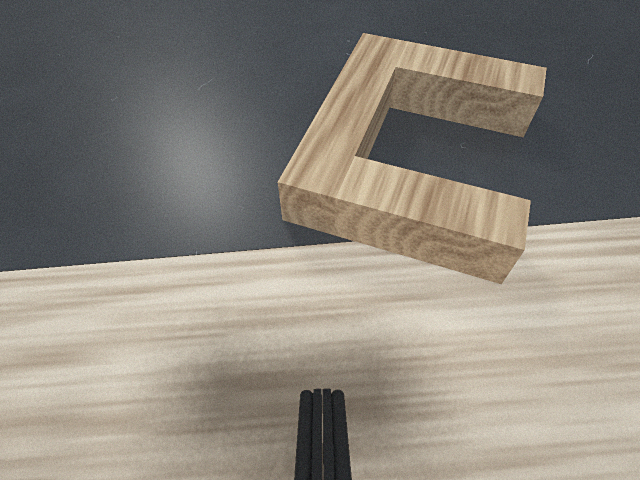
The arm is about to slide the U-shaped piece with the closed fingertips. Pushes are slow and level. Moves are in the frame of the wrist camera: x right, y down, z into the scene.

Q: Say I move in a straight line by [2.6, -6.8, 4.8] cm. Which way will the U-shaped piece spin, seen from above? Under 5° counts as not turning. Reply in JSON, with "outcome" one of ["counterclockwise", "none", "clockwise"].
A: {"outcome": "none"}

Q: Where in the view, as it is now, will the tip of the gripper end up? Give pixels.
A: [393, 179]

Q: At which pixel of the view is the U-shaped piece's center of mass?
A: [402, 135]

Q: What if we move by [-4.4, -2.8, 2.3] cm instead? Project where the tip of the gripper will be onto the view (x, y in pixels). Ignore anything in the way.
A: [176, 298]

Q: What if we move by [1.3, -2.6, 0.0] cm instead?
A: [375, 321]
